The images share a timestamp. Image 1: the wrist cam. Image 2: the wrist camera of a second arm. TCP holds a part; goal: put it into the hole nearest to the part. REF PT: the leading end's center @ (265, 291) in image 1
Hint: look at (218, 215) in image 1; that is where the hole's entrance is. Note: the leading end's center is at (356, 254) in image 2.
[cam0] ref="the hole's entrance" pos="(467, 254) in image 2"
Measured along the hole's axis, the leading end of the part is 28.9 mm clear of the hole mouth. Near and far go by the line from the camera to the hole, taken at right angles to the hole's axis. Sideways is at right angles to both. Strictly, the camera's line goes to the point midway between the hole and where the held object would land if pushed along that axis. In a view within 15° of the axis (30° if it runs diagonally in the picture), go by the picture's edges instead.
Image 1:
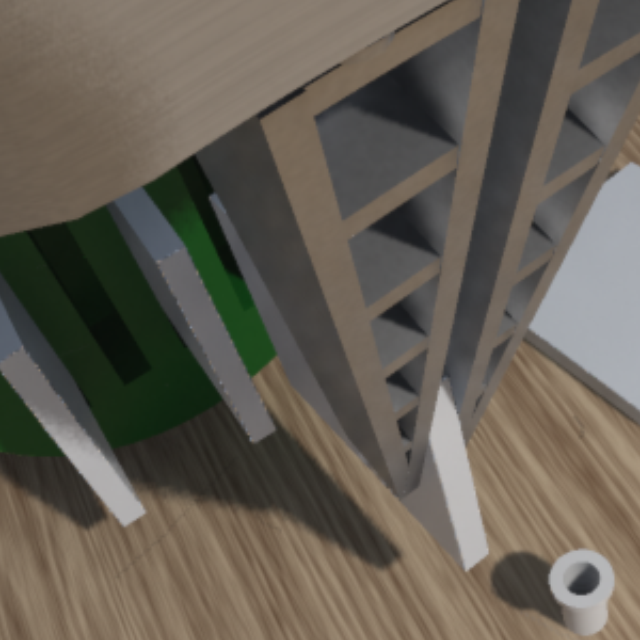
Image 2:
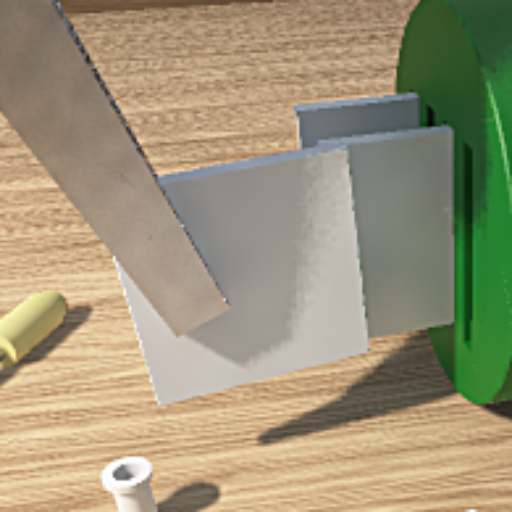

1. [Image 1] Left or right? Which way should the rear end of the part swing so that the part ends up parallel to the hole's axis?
left

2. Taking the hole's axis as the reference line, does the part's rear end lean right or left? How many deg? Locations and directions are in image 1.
5° right

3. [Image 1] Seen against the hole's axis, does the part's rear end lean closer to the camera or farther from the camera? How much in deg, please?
3° farther

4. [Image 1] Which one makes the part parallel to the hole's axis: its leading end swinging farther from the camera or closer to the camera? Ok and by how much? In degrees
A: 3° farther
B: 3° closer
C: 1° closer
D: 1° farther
A

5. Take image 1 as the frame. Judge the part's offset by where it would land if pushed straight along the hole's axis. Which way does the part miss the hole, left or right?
left

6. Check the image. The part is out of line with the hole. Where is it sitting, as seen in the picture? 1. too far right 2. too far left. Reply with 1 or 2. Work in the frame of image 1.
2

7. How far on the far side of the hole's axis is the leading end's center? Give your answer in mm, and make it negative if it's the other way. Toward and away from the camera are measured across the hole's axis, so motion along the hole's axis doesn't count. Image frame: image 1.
-3.8

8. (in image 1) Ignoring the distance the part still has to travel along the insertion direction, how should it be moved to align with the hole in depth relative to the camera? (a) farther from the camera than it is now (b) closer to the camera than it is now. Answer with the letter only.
a
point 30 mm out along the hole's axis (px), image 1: (285, 298)
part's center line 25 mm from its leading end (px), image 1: (342, 369)
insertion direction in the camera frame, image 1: [-0.52, -0.68, 0.52]
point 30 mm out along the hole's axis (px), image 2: (355, 271)
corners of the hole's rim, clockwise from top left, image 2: (463, 140), (473, 149), (471, 354), (463, 341)
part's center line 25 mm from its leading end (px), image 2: (259, 275)
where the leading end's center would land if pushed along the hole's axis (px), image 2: (464, 237)
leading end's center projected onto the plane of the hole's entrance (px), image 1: (202, 211)

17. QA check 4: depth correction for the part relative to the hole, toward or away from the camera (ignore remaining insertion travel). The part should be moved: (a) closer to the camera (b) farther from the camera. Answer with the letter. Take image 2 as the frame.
a

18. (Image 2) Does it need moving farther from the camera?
No.
